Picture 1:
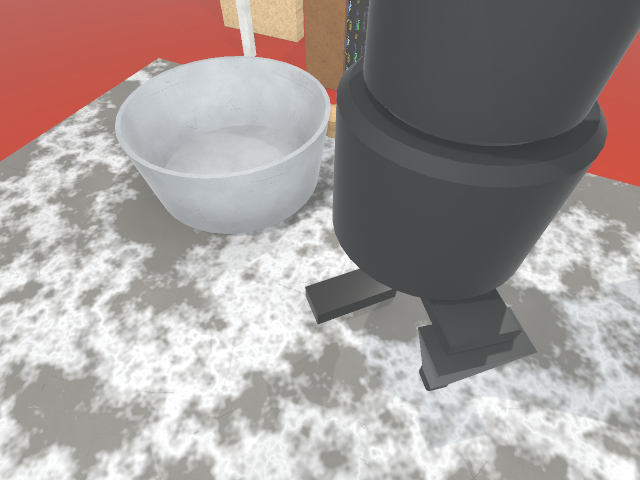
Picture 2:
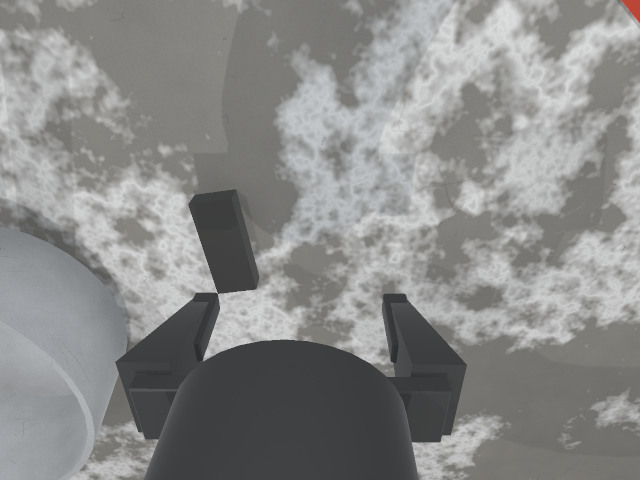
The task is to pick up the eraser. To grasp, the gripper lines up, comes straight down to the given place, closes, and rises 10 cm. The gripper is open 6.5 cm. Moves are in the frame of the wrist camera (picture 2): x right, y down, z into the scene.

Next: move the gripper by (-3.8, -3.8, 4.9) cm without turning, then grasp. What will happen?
It's held firmly, and lifts cleanly.
